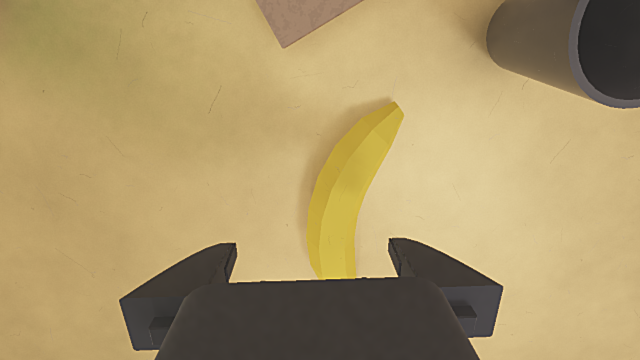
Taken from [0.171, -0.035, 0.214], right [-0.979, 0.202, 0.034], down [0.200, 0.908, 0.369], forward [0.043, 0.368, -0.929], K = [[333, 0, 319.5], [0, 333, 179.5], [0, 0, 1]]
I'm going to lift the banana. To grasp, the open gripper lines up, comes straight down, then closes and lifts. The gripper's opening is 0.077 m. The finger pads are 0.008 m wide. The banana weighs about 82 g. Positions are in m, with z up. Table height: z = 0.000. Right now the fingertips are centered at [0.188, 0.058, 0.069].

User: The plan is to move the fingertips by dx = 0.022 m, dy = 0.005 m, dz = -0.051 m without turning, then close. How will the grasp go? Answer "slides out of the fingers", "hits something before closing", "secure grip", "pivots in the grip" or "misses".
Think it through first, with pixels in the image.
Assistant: Open fingertips: [222, 218] and [339, 214]
Their height above the table: 0.017 m
Way in: a finger hits the banana at [342, 222].
Answer: hits something before closing

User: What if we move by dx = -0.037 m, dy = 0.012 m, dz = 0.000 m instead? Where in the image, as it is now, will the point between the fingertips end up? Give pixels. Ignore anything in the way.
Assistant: [386, 252]

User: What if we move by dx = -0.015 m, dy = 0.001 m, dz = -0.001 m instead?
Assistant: [341, 242]

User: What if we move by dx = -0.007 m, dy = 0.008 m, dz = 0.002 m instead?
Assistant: [328, 259]

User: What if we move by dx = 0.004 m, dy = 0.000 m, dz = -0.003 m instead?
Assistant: [304, 244]

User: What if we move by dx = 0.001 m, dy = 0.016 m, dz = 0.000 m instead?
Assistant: [317, 272]

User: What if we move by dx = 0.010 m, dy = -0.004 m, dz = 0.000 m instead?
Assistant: [292, 244]

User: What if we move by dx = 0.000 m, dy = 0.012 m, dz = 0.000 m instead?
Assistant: [317, 265]
